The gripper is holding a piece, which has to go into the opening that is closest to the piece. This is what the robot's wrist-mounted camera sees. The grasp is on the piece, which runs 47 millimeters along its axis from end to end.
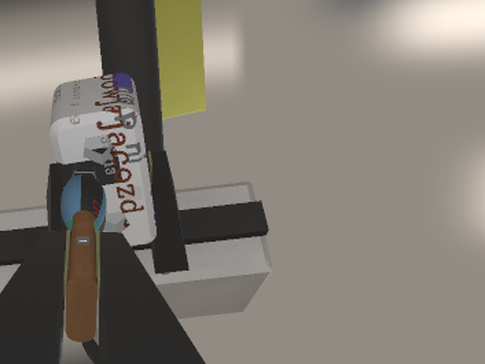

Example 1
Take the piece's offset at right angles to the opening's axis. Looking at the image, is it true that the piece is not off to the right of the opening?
Yes

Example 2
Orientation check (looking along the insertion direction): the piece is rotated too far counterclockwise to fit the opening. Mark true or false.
False

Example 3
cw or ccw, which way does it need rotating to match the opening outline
ccw

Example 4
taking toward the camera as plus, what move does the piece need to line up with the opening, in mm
+5.7 mm

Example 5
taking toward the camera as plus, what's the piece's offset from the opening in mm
-5.7 mm

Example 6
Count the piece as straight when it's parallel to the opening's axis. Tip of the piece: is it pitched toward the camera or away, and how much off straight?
Away, 2°

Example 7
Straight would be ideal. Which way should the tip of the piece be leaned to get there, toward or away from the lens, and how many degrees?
Toward the lens, 2°
